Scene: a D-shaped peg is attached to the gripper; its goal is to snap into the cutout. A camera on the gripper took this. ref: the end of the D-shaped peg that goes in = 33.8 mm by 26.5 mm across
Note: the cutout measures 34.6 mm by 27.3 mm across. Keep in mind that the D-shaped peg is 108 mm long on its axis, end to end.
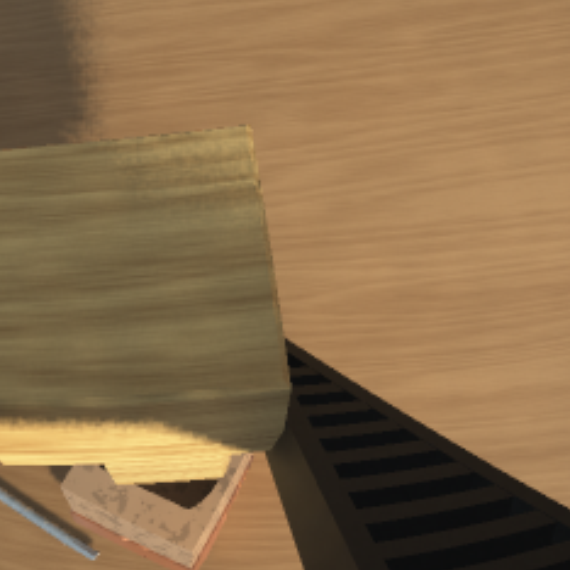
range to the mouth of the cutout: 22.8 cm
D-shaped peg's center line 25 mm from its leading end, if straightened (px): [166, 418]
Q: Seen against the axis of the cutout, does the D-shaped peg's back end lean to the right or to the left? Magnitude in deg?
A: 3 degrees left
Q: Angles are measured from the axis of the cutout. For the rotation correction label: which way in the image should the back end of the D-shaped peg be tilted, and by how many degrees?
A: Right, 3°
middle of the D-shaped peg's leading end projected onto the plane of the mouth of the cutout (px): [168, 460]
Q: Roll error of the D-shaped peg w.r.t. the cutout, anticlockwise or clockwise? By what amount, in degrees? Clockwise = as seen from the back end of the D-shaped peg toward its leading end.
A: 30 degrees anticlockwise
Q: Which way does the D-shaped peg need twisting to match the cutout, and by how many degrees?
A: Clockwise, 30°
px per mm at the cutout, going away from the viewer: 3.2
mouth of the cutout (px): [160, 459]
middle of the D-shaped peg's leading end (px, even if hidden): [168, 449]
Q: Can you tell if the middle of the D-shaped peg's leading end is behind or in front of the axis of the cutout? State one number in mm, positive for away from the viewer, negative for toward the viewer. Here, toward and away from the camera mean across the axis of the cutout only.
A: 0
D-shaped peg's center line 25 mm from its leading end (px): [160, 422]
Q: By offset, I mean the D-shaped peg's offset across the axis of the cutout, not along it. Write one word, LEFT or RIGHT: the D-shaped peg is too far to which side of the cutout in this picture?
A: RIGHT
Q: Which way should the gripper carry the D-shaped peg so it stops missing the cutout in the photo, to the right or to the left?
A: It should carry it to the left.
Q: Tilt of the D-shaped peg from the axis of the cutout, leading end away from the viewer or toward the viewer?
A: away
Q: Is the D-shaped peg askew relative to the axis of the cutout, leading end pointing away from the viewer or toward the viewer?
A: away
